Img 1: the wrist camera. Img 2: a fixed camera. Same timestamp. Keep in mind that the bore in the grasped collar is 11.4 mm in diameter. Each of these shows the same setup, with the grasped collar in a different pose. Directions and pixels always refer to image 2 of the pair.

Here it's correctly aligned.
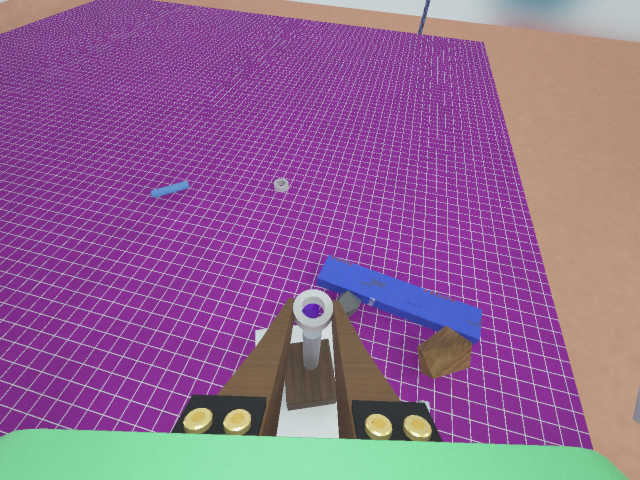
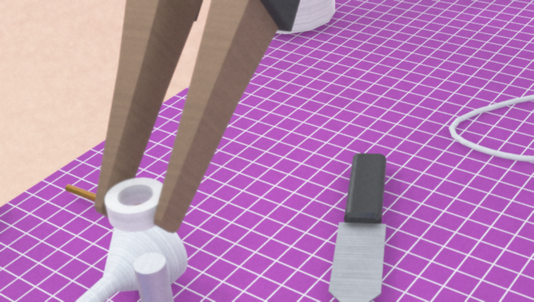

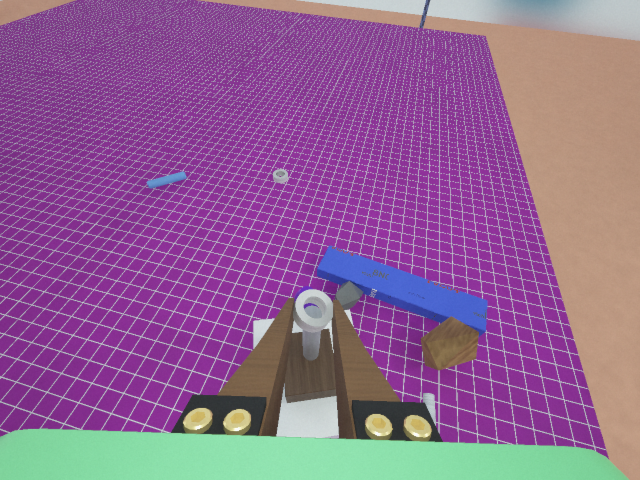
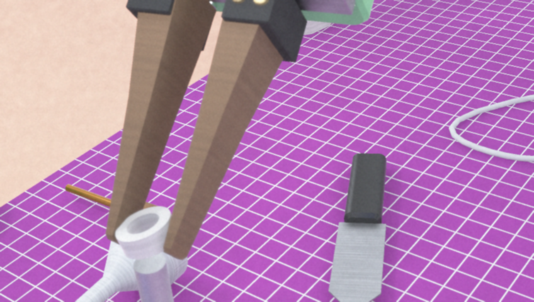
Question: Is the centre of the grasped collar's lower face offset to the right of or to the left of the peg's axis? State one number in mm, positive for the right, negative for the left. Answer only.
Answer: 2.0

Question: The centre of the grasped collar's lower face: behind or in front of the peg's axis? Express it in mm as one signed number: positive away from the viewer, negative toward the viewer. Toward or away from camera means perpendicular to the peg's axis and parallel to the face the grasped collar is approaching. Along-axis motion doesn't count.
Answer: 1.6

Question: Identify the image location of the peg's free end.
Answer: [149, 263]

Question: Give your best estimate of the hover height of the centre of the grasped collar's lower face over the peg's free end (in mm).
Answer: 7.2

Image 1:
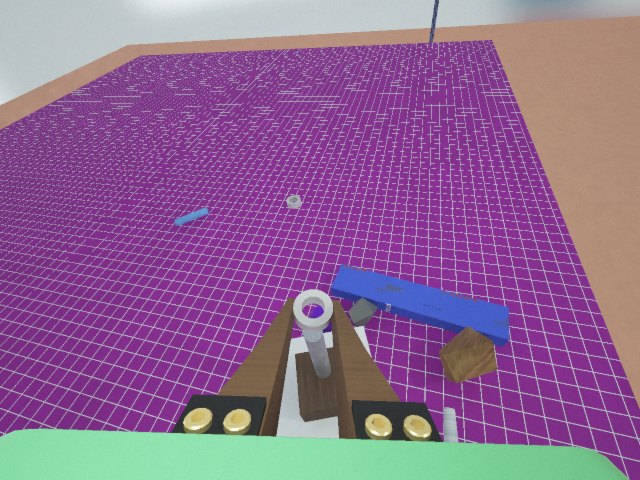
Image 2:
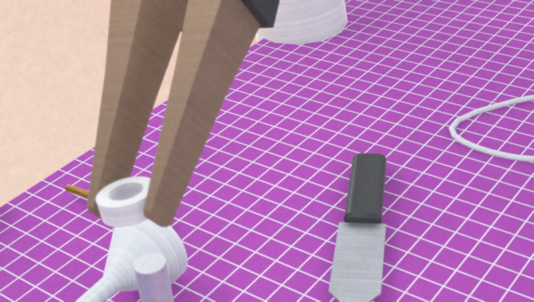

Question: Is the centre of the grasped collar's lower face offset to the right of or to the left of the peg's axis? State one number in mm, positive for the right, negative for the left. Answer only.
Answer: -2.1

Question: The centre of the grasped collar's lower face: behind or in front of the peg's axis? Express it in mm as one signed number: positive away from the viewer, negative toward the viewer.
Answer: 1.5

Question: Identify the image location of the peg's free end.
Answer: [149, 263]

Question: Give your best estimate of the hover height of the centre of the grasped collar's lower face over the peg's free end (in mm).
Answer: 20.7

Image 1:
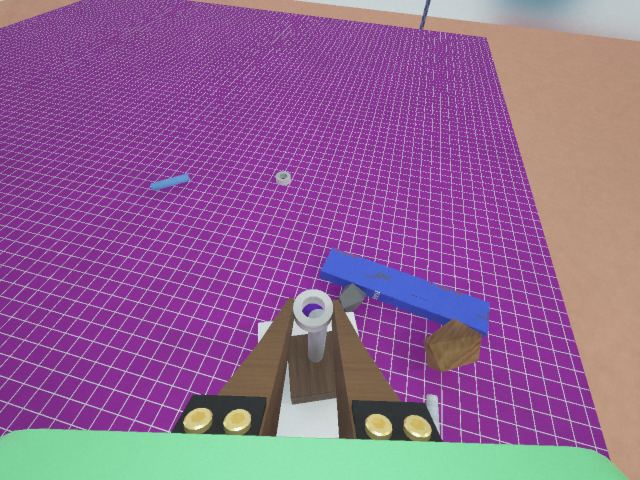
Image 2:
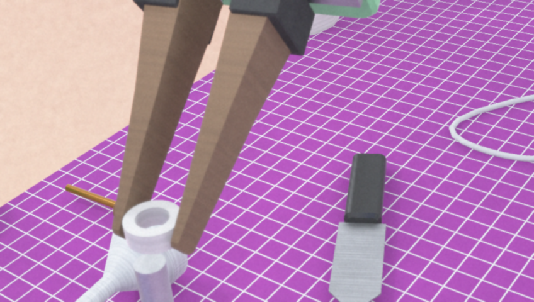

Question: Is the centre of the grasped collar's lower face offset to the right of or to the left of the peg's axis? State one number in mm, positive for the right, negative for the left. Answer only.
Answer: 3.7

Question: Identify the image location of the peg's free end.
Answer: [149, 263]

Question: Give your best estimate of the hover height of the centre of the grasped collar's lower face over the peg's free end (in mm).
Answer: 10.3
